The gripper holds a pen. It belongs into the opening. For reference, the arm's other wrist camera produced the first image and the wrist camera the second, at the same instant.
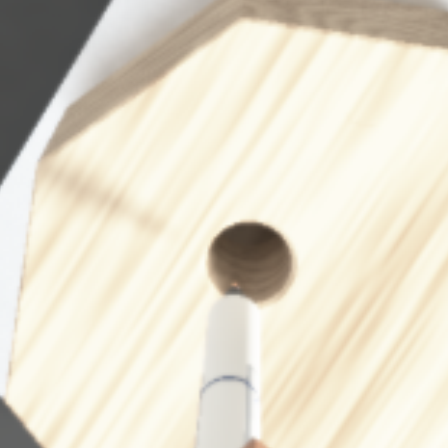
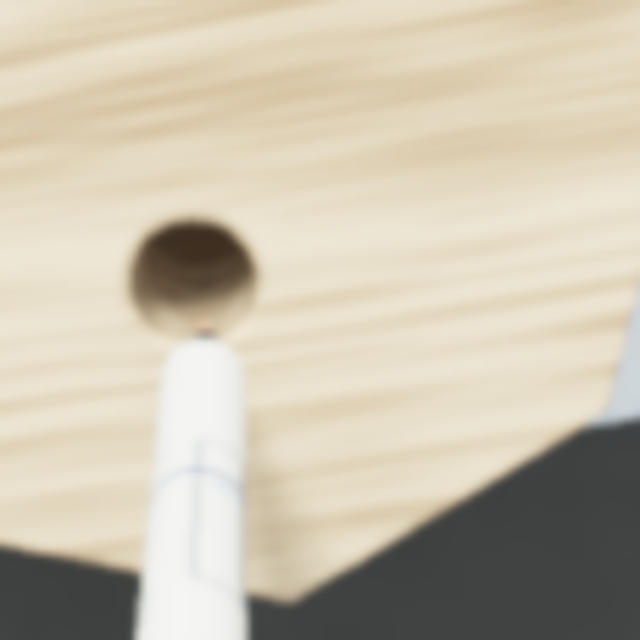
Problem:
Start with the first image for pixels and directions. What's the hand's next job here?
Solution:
It's lined up and straight, so push it straight in.
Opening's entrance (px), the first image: [248, 264]
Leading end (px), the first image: [235, 285]
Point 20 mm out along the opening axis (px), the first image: [247, 306]
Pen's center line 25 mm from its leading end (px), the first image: [232, 344]
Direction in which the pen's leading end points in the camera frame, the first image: [0.00, -0.23, 0.97]
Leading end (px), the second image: [206, 326]
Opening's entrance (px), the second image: [193, 284]
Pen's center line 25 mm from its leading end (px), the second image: [202, 417]
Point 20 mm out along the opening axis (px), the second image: [189, 349]
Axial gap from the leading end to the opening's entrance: 10 mm
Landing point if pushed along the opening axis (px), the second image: [207, 296]
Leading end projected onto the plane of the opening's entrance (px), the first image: [236, 265]
